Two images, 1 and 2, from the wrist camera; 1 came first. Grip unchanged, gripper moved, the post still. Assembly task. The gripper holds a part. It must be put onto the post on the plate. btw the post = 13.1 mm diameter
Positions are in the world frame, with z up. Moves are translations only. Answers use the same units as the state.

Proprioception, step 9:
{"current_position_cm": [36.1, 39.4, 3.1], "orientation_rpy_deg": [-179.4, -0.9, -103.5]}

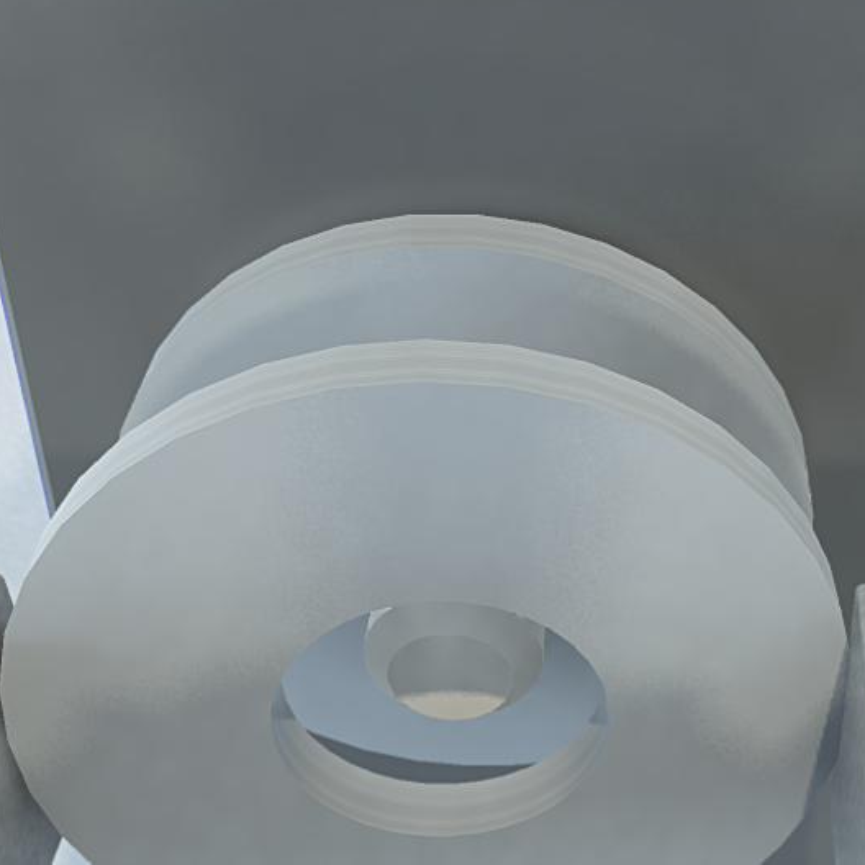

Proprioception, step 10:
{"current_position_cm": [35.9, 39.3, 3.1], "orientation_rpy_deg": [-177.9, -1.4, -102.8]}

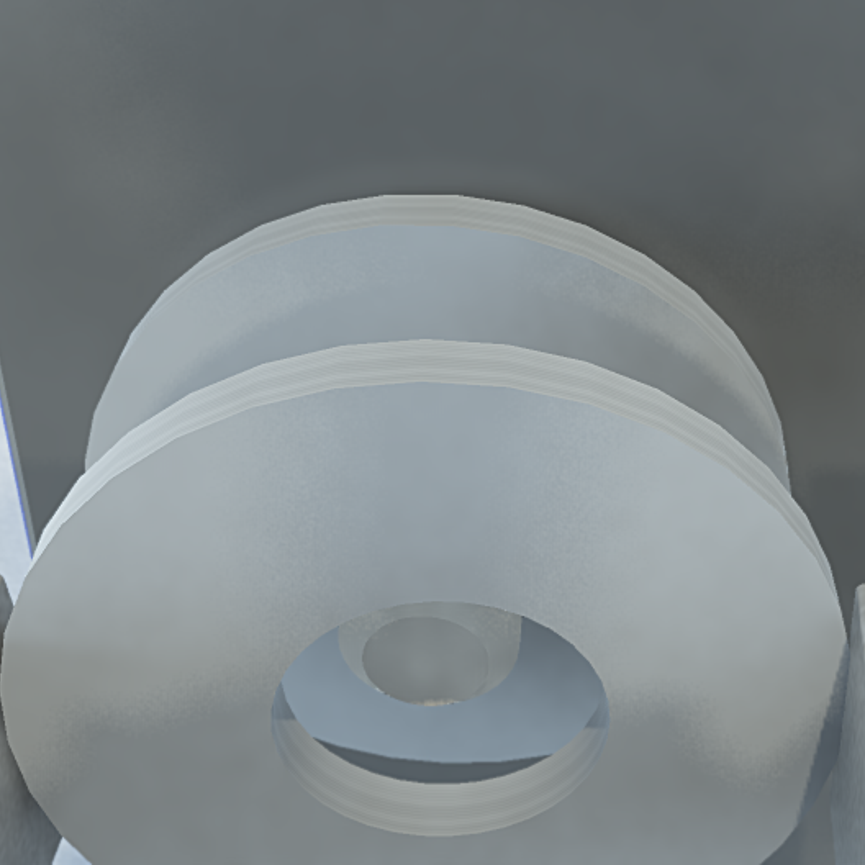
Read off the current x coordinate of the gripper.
35.9 cm
